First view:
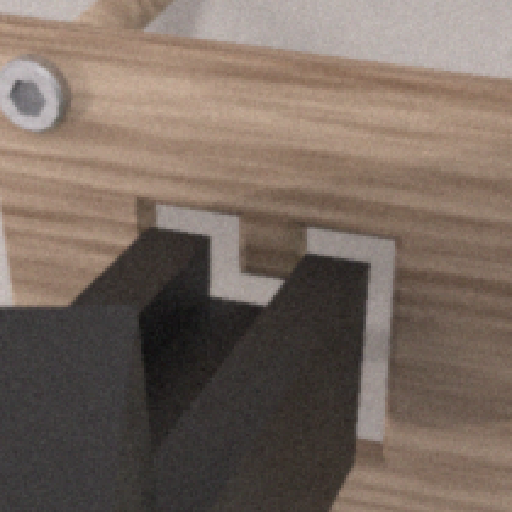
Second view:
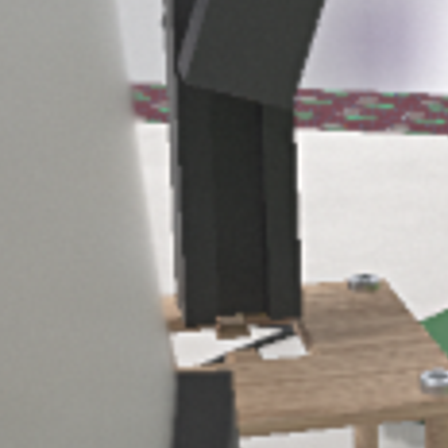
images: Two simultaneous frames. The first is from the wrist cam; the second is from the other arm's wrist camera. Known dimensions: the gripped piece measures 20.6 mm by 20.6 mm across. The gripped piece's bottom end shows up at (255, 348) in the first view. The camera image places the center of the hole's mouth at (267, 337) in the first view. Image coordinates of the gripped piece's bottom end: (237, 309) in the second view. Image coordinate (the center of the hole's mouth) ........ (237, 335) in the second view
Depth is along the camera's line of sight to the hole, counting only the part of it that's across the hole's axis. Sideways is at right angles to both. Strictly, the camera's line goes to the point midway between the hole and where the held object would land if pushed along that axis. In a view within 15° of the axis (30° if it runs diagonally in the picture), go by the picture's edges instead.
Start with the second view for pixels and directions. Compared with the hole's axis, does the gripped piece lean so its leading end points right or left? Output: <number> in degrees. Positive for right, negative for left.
1

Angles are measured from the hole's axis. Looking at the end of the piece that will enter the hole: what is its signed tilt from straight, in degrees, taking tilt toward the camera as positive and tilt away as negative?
5°

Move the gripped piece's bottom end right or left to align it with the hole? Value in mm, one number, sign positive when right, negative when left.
0

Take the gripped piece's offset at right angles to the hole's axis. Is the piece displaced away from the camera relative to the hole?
Yes

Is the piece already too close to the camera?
No
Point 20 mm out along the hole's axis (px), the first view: (196, 456)
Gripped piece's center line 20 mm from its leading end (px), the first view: (178, 453)
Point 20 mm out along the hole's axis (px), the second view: (235, 227)
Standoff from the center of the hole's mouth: 4 mm
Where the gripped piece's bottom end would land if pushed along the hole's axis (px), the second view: (238, 333)
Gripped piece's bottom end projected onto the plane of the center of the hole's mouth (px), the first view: (269, 324)
